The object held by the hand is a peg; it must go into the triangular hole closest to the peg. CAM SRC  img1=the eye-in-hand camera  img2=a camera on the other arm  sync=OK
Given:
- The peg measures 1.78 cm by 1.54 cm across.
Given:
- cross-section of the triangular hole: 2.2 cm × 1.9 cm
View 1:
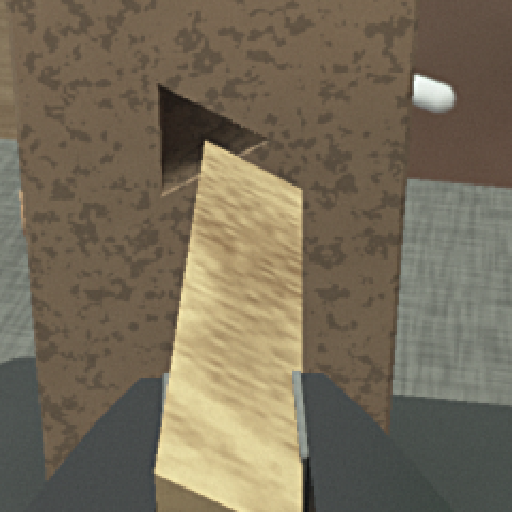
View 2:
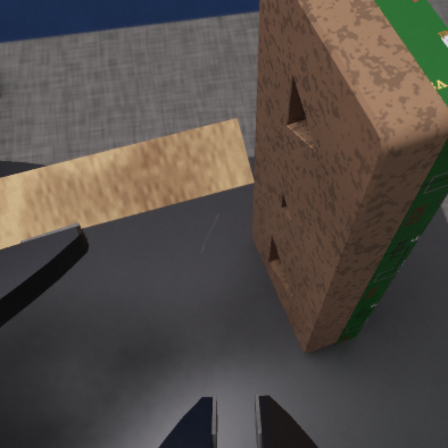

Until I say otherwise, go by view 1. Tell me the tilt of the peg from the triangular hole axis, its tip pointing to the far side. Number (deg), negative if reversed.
0

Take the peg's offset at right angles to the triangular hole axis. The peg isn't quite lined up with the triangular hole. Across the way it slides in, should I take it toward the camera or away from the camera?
away

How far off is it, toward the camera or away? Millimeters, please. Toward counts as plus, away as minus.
+1.7 mm

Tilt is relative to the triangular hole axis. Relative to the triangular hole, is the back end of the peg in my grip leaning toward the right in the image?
No

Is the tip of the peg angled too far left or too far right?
Too far right
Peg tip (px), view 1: (238, 188)
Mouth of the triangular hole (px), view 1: (196, 141)
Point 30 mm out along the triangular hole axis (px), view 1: (194, 231)
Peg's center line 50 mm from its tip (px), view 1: (219, 388)
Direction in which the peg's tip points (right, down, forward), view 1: [0.06, -0.43, 0.90]
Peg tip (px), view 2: (242, 153)
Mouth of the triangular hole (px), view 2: (297, 117)
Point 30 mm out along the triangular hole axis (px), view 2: (200, 148)
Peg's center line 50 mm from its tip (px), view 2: (65, 199)
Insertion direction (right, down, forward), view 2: [0.94, -0.33, 0.13]
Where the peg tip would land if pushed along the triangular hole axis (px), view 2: (308, 131)
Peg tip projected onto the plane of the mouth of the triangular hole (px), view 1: (236, 132)

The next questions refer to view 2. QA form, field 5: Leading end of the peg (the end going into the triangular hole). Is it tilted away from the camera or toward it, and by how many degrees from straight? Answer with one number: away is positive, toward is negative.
-2°

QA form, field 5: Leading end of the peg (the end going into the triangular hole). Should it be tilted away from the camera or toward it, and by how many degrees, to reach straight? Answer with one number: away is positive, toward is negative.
2°
